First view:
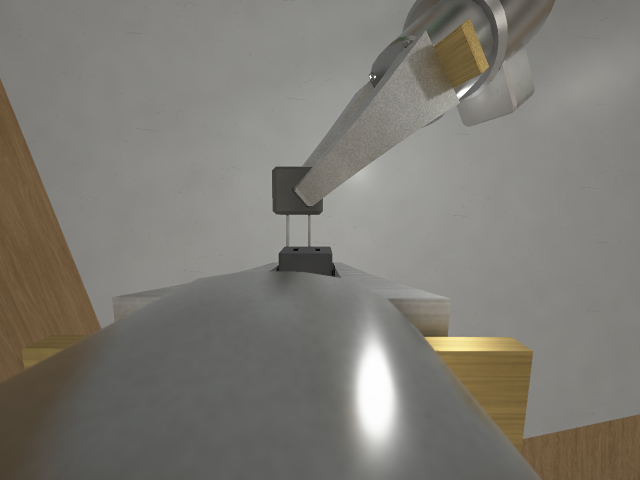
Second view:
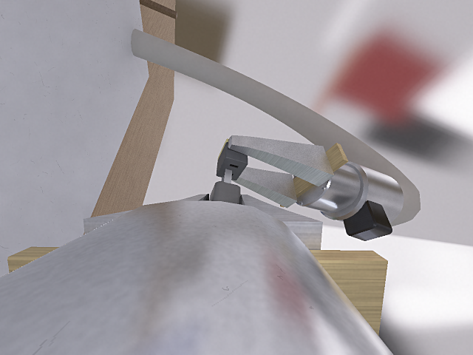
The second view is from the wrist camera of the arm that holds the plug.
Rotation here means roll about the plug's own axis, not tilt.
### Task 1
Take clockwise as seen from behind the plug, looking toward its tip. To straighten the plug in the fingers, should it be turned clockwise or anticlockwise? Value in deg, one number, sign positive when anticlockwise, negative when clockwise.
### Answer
18
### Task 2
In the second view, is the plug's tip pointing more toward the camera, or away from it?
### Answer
away
